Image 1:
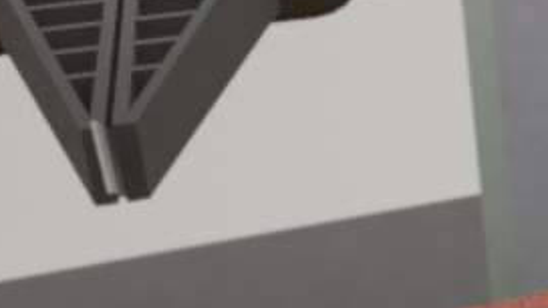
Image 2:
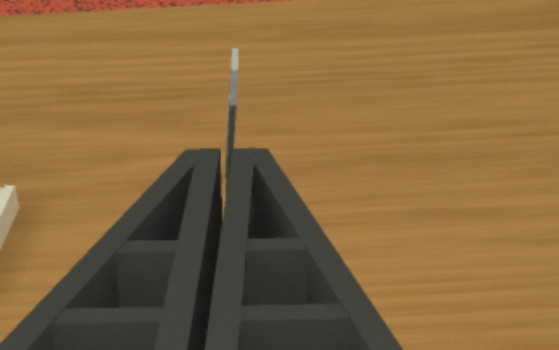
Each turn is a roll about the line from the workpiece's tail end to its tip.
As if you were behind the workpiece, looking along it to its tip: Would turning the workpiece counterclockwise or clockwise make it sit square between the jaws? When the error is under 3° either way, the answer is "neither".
Counterclockwise
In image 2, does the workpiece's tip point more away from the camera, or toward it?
Away
